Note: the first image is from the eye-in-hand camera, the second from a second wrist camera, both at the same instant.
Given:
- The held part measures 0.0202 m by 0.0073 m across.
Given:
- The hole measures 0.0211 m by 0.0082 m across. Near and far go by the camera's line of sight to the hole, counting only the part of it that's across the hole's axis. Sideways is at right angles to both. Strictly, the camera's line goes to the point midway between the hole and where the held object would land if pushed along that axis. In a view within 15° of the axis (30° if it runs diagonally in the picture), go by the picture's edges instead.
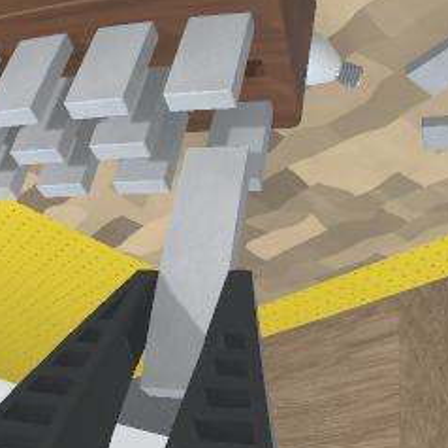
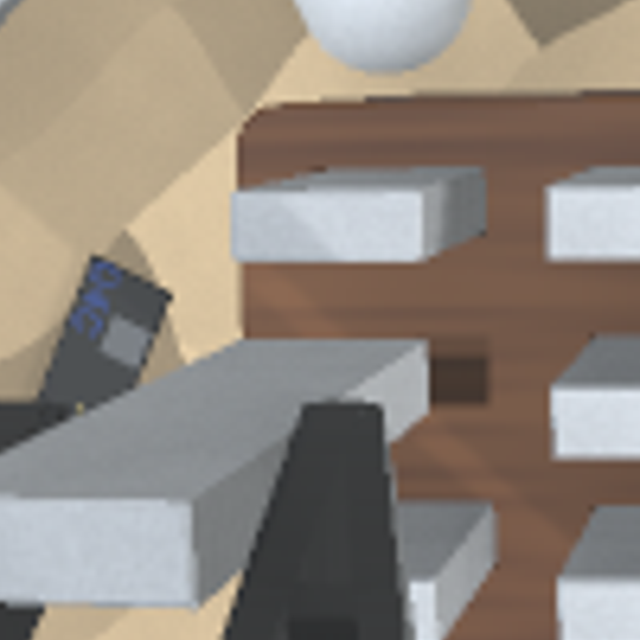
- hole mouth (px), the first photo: [233, 69]
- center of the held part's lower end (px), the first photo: [219, 153]
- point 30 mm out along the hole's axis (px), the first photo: [218, 136]
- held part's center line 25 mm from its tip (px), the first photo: [206, 220]
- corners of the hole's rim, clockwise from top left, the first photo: [201, 63], [261, 59], [265, 76], [207, 80]
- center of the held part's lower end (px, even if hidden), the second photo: [333, 374]
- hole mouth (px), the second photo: [403, 371]
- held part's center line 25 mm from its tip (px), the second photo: [265, 417]
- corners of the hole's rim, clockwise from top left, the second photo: [317, 338], [488, 337], [490, 405], [320, 405]
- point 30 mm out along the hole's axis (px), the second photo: [341, 415]
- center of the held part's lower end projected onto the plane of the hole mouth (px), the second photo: [402, 332]
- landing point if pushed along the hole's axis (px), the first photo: [236, 79]
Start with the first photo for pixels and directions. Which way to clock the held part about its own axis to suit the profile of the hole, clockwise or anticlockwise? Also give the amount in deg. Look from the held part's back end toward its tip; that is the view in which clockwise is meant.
0°
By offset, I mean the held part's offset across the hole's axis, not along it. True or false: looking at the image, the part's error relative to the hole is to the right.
True
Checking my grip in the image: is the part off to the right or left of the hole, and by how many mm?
Right, 1.7 mm
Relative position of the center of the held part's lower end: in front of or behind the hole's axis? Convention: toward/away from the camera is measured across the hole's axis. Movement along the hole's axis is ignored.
behind
